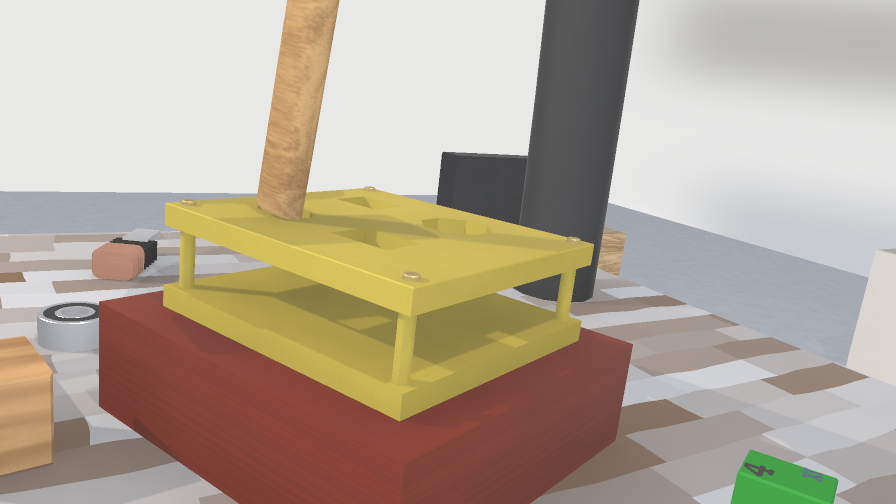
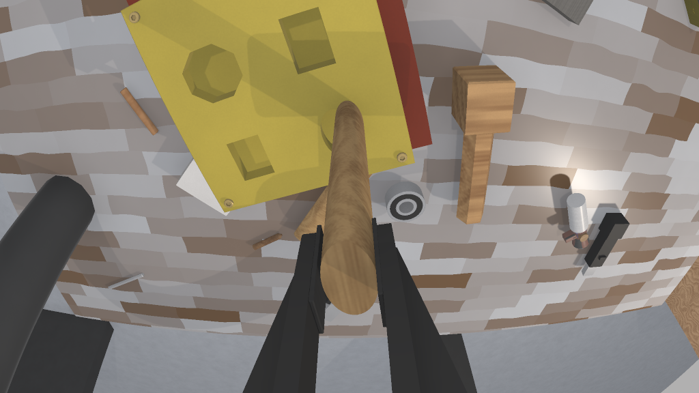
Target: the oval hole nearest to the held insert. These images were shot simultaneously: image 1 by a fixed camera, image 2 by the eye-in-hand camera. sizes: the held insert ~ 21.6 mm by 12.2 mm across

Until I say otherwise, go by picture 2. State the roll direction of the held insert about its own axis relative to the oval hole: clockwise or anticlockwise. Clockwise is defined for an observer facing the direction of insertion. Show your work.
Across its tip, its midline runs from (335, 126) to (363, 122)
Matched to the oval hole, that would run from (336, 127) to (363, 120)
So it's rolled about 7° clockwise
Answer: Clockwise
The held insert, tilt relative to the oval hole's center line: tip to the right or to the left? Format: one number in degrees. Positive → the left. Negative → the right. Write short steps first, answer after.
Tip at (349, 124)
50 mm back along its center line: (349, 177)
If it were straight, that would be at (357, 192)
The difference has a component of 7.0 px to the left
At about 3.11 px/mm, that's 7.0 / 3.11 = 2.3 mm
Its tail end leans asin(2.3 / 50) = 3° that way, so its tip points to the right
Answer: -3
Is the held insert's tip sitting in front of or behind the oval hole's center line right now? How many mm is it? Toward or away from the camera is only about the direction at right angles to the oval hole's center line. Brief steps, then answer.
Picture 2: tip at (349, 124), oval hole at (338, 133)
Picture 1: tip at (278, 209), oval hole at (285, 210)
Let g be the gap along the axis, d the offset away from picture 2's camera, and s the offset to the right in picture 2
s ≈ 5.2 mm
In picture 2 it looks -3.7 mm out along the axis: 0.47 g + 0.88 d - 0.03 s = -3.7
In picture 1 it looks 0.3 mm out along the axis: 0.98 g + 0.17 d - 0.1 s = 0.3
Solving: g = 1.7 mm, d = -4.9 mm
Answer: 4.9 mm in front
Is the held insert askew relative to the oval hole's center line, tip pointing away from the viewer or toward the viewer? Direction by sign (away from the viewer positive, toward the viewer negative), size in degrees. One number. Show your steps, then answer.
If it were straight, the held insert would be seen about 27° from end-on
It's seen about 20° from end-on
Its tail end leans 27 - 20 = 7° toward the viewer, so its tip points away from the viewer
Answer: 7
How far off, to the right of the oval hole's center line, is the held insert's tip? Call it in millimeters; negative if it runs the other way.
5.2
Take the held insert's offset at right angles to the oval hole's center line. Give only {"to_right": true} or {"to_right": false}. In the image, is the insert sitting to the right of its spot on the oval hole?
{"to_right": true}
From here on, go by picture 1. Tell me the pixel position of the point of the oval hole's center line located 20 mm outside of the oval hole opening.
(288, 154)
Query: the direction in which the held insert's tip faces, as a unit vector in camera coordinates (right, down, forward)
[-0.22, 0.93, 0.29]
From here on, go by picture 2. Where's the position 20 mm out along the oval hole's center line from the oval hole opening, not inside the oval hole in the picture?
(340, 156)
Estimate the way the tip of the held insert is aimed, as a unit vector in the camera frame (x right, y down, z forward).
[0.00, -0.51, 0.86]
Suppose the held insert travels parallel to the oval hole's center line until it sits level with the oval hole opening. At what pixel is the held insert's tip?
(349, 122)
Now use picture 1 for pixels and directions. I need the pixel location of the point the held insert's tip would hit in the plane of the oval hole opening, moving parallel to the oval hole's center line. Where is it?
(278, 214)
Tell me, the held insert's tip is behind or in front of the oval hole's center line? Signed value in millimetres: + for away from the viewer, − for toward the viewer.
-6.9
